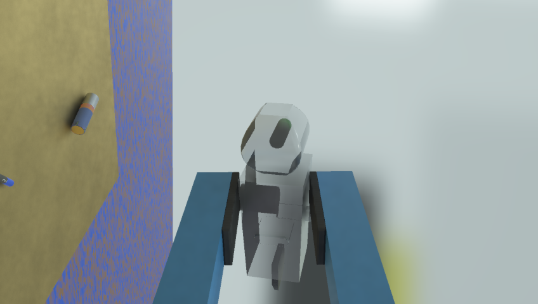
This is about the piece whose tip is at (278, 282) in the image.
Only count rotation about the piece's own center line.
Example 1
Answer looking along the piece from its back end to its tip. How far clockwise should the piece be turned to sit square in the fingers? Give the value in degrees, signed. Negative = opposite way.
-11
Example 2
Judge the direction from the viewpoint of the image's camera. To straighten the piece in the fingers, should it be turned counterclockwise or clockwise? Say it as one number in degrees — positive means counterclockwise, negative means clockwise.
11
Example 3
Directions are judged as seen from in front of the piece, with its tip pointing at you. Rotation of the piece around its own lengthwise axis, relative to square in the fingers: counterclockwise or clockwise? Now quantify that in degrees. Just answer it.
11 deg counterclockwise
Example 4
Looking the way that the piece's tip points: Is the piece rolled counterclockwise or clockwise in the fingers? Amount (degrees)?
11 deg clockwise
